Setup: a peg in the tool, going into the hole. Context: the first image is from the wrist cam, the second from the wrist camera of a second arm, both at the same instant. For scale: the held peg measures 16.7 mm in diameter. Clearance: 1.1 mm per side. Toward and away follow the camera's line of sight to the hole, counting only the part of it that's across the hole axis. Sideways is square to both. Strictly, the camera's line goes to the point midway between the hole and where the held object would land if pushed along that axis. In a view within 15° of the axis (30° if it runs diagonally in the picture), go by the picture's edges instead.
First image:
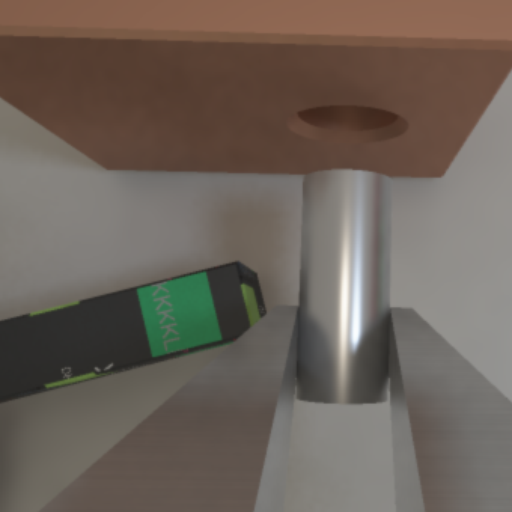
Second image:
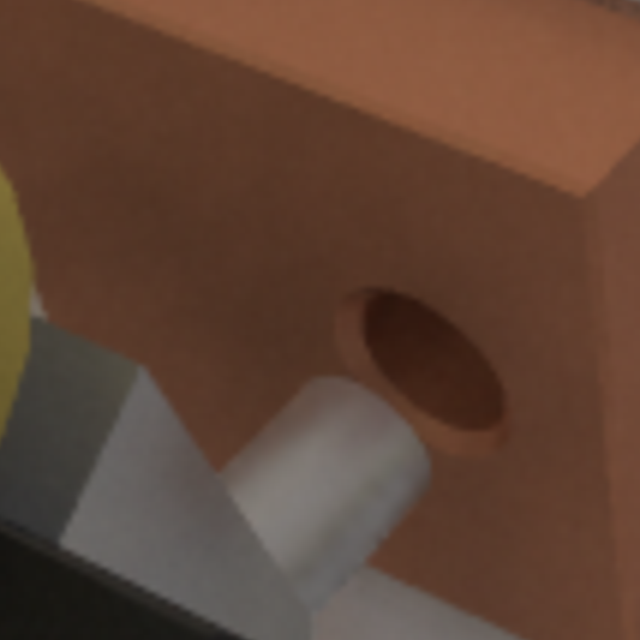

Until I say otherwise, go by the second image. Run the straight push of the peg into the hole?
Yes. It's lined up and straight, so slide it straight in.
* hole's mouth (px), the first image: [347, 126]
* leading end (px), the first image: [347, 180]
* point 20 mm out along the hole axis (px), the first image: [345, 231]
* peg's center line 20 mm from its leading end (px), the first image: [344, 287]
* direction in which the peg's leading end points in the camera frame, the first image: [0.03, -1.00, 0.09]
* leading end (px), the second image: [366, 439]
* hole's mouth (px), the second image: [422, 374]
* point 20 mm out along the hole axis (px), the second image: [308, 497]
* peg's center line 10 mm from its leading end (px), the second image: [308, 501]
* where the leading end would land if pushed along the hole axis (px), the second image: [424, 376]
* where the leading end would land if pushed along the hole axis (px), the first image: [349, 126]
